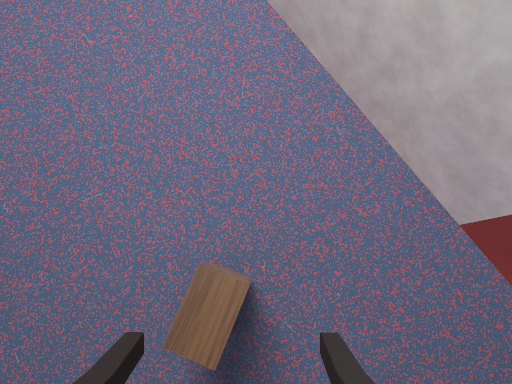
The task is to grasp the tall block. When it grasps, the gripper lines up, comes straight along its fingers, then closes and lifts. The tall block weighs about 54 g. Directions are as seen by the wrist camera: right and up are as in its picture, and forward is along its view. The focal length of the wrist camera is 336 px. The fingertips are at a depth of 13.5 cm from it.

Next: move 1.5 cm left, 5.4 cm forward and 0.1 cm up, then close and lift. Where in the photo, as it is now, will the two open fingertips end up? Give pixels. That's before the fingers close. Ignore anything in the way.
(148, 298) and (274, 298)

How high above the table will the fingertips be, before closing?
5.2 cm

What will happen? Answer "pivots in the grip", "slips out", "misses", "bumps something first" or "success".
success

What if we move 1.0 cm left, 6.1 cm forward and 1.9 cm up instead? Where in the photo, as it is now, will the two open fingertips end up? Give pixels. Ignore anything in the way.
(161, 264) and (282, 264)

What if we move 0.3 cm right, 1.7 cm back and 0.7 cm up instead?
(135, 345) and (337, 345)
